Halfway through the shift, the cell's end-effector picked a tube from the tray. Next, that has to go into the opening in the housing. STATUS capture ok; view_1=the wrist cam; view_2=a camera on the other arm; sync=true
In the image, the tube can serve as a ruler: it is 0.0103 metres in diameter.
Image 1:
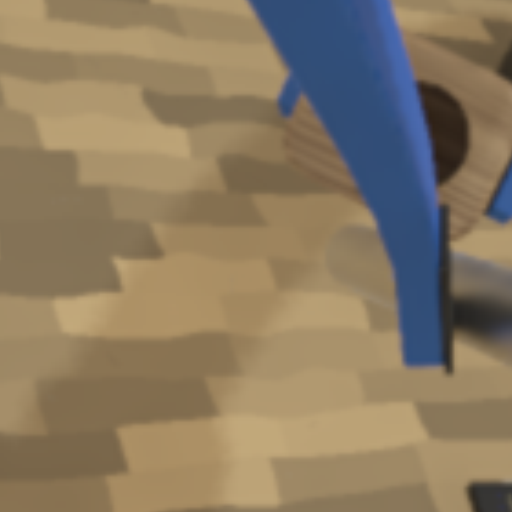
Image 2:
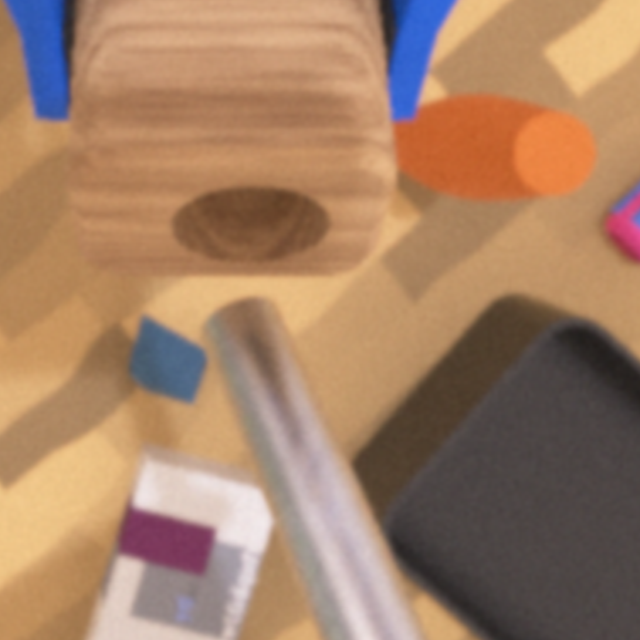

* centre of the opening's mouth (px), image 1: (416, 136)
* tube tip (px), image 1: (356, 256)
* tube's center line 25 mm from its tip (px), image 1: (399, 272)
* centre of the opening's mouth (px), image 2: (250, 226)
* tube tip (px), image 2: (239, 322)
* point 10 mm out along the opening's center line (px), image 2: (253, 310)
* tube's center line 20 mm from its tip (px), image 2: (299, 464)
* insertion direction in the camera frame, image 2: [0.00, -0.85, 0.52]
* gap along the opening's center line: 1.9 mm
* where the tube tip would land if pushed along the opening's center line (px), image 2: (238, 308)
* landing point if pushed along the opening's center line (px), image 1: (357, 255)
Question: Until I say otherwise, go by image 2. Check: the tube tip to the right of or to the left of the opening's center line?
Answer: left
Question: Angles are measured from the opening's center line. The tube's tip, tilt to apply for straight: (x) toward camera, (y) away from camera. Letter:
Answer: x
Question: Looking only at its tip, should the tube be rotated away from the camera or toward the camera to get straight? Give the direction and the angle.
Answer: Toward the camera, 8°
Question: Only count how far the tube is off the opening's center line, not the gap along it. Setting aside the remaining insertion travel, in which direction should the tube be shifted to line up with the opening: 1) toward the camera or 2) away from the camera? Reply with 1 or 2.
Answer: 1
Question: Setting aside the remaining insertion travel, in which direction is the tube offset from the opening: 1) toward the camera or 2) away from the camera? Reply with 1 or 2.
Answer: 2
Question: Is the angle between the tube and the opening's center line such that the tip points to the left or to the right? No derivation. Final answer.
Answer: left
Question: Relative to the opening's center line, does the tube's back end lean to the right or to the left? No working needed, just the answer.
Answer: right
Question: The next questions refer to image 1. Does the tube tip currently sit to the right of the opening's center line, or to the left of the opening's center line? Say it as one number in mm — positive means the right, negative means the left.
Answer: -9.6
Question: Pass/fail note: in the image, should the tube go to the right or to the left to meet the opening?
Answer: To the right
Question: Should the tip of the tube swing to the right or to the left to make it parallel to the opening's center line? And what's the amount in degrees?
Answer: 20 degrees right
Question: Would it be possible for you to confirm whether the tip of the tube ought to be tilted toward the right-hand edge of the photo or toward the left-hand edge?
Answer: It ought to be tilted toward the right-hand edge.
